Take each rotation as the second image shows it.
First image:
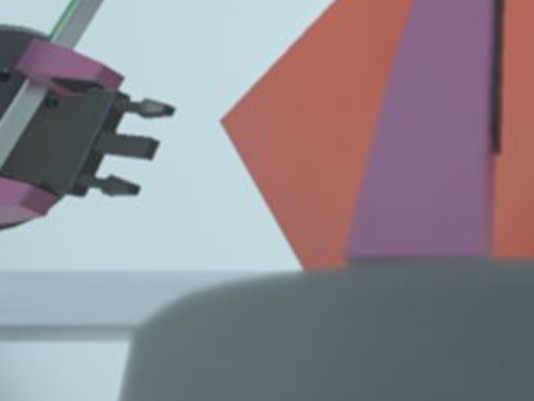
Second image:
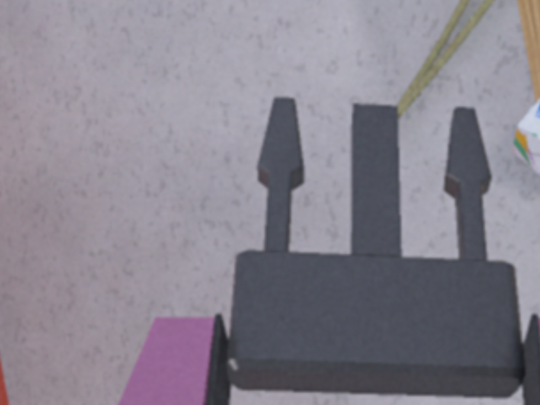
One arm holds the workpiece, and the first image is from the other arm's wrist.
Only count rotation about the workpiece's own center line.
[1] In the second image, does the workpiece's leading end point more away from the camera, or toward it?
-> away

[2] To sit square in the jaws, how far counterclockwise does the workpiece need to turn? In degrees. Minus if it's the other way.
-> 5
